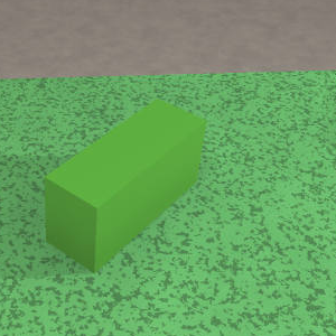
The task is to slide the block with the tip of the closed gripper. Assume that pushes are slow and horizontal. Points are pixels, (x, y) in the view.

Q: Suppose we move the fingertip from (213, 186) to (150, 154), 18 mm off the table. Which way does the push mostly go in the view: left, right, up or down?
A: left

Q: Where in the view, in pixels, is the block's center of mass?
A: (128, 179)

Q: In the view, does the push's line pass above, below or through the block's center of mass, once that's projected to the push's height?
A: Above it

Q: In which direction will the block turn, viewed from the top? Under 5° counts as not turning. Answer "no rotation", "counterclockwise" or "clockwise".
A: counterclockwise
